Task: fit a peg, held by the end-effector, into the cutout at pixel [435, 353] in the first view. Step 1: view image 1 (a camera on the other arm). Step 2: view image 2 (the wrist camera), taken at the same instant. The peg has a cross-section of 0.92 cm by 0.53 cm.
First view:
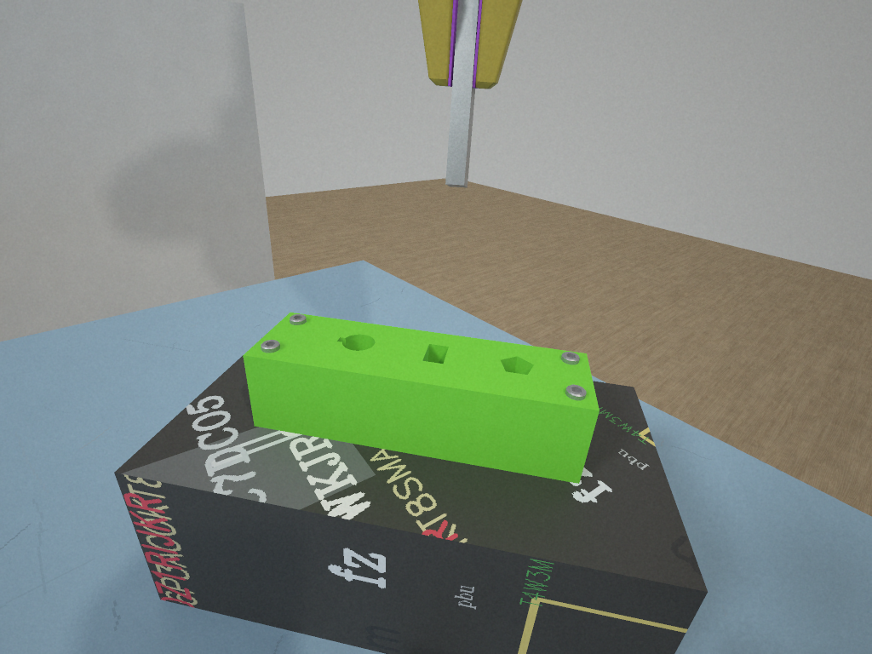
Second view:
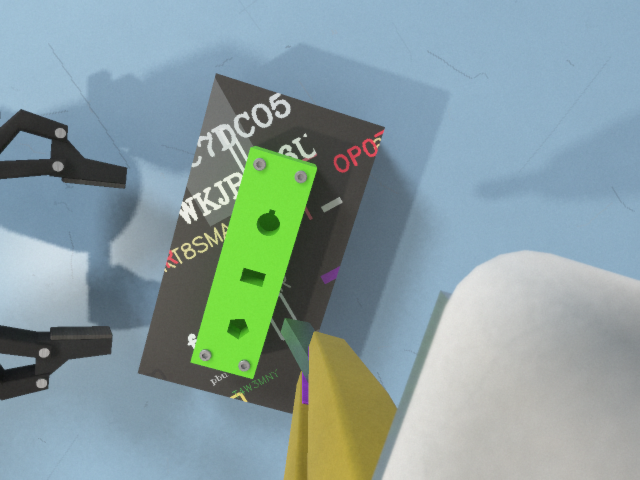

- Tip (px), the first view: (456, 186)
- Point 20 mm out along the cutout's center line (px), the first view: (440, 292)
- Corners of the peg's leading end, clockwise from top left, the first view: (445, 184), (464, 185), (467, 187), (449, 186)
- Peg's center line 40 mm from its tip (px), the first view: (468, 33)
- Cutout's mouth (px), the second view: (252, 277)
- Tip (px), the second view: (295, 327)
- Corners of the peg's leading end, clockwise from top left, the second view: (284, 317), (309, 322), (305, 336), (280, 331)
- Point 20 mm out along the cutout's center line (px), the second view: (248, 290)
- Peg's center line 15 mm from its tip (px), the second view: (306, 344)
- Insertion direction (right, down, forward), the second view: [-0.04, -0.20, 0.98]
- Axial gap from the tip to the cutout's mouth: 45.7 mm
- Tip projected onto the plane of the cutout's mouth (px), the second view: (296, 289)
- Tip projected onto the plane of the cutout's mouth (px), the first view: (446, 324)
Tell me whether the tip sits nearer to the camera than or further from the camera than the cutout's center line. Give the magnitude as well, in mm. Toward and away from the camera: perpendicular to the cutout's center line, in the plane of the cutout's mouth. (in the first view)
Further, 19.3 mm
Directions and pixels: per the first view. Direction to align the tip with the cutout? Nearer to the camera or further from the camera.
Nearer
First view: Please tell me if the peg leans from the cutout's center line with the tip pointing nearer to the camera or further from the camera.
Nearer
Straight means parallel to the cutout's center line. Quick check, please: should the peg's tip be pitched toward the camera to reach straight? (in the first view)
No
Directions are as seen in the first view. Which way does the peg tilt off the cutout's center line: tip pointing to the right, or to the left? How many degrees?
0°
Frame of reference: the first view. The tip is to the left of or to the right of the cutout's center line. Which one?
Right
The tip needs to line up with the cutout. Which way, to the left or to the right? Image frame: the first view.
Left
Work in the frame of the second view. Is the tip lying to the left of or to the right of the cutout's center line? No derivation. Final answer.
Right
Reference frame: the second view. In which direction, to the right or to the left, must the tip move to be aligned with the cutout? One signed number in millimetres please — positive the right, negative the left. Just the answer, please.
-19.3
